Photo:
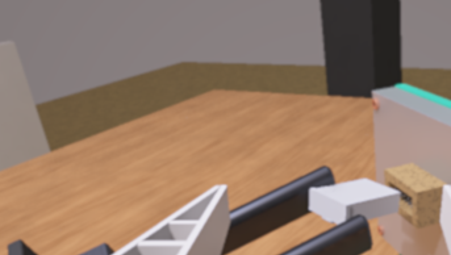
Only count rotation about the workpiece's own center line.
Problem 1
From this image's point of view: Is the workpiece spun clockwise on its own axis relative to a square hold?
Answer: No
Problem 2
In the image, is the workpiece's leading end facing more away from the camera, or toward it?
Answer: Away
